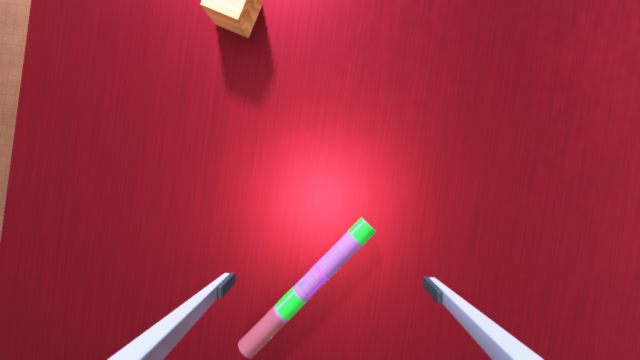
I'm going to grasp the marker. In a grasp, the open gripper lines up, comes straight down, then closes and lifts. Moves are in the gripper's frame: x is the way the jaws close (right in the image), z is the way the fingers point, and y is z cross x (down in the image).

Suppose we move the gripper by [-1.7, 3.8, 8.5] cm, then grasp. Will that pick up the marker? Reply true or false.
false
